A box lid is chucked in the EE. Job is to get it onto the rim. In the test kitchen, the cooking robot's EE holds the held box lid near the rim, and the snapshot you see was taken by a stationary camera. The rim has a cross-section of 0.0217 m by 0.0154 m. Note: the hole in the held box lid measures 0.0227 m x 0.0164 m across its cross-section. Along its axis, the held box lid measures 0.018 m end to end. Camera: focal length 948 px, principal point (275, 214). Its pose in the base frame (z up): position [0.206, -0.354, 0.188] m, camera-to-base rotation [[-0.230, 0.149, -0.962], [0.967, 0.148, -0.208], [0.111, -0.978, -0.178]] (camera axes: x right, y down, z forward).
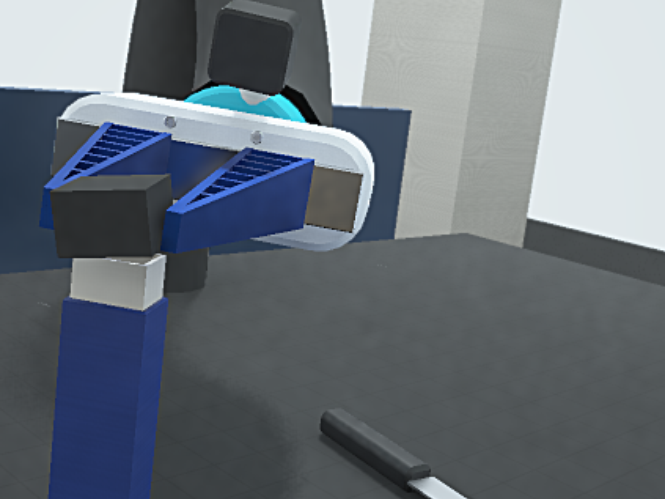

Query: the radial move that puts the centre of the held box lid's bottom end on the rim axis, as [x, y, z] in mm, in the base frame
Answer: [-15.1, -5.1, 0.0]
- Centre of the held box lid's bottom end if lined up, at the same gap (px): (122, 235)

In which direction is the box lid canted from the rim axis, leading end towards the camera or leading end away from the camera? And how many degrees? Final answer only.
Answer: 1° away

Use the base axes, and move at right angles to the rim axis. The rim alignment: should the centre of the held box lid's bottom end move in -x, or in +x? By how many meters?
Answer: 0.015 m -x

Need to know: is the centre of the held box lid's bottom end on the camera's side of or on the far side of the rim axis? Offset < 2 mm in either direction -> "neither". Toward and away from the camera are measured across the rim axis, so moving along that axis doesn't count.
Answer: Camera's side

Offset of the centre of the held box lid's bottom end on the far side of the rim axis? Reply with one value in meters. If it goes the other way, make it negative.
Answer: -0.016
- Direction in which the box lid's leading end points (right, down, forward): [0.06, 0.97, 0.22]

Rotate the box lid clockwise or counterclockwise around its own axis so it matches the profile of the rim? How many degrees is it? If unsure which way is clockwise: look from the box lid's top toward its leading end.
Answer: 1° clockwise
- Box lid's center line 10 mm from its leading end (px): (114, 211)

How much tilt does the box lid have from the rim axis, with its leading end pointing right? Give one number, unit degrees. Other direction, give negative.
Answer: 10

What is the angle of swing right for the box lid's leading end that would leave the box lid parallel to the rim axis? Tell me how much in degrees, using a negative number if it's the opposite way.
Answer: -10
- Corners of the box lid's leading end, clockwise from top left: (57, 258), (87, 238), (176, 238), (152, 257)
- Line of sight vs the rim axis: 76°
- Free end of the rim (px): (120, 254)
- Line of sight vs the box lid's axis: 76°
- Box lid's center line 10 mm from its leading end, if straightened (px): (121, 210)
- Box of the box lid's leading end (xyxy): [57, 238, 176, 258]

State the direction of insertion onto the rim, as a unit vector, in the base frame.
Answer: [0.00, 0.00, -1.00]

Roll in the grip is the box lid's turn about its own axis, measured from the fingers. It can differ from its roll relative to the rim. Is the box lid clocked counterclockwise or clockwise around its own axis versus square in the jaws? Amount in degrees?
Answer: 4° clockwise
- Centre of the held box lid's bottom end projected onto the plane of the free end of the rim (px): (116, 268)
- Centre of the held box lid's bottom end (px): (118, 247)
